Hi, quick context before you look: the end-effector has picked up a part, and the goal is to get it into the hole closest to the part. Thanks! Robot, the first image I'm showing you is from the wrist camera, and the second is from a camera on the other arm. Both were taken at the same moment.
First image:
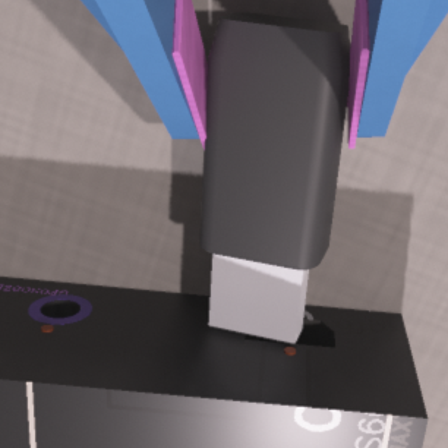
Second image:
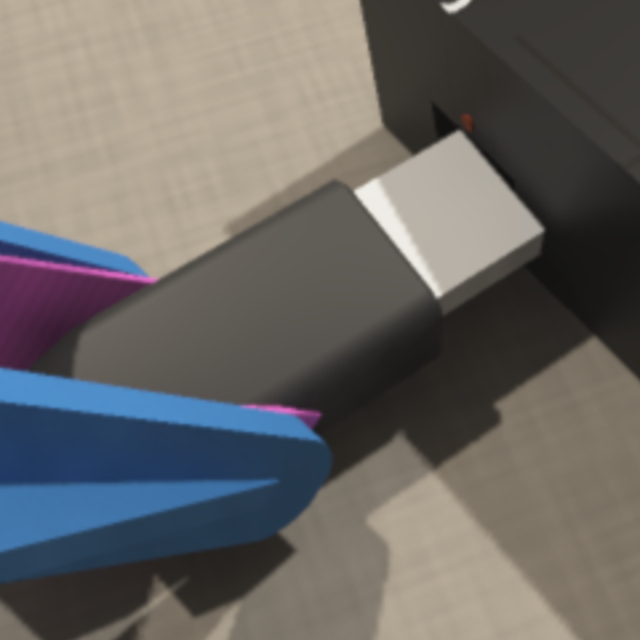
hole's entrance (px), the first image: (290, 330)
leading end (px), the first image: (258, 323)
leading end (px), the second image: (500, 199)
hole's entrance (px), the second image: (474, 166)
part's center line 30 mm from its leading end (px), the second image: (271, 338)
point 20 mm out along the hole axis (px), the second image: (328, 253)
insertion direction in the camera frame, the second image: [0.76, -0.49, 0.42]
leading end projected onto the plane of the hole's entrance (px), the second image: (505, 196)
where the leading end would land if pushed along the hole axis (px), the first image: (258, 327)

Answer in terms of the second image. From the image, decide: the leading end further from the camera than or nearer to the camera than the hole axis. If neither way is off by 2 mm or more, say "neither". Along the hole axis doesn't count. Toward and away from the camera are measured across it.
nearer

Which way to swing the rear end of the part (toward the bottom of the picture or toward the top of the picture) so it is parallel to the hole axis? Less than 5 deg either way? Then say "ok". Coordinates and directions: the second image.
ok

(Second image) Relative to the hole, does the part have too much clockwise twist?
Yes.

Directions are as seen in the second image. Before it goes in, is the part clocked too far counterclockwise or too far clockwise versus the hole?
clockwise

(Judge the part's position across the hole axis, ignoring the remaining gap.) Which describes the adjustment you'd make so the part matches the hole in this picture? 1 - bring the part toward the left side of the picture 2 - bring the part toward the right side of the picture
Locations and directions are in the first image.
2

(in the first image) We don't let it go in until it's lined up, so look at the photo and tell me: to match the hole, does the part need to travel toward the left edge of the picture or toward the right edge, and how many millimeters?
Toward the right edge, 5.9 mm
